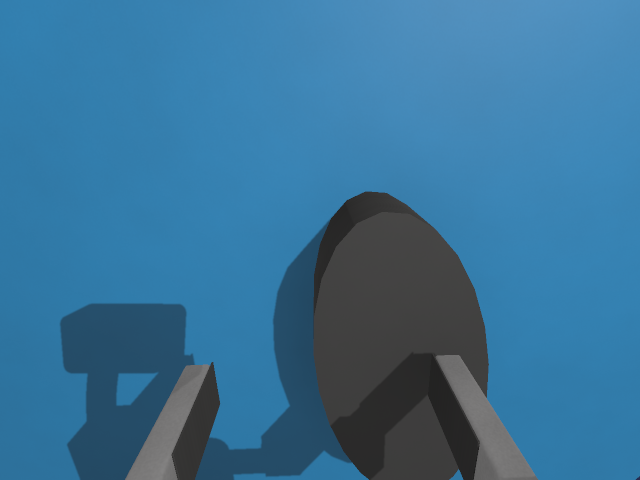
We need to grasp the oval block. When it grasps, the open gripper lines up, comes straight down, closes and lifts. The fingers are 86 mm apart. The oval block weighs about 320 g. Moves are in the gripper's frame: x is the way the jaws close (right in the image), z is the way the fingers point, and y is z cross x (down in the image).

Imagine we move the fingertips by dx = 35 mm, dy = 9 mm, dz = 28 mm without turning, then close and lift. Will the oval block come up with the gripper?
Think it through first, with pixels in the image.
Open fingertips: (306, 353) and (480, 346)
Their height above the table: 21 mm
Way in: clear.
The fingers overlap it by 19 mm from their tips.
Width at the pads: 76 mm
Once gripped, the pads press on it about 5° from head-on.
Weight: about 320 g
Center of mass: (392, 348), 1 mm horizontally from the middle of where it's gripped
The pads can hold that.
Answer: Yes.

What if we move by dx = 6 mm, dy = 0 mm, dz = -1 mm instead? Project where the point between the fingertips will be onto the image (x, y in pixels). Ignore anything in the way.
(337, 380)
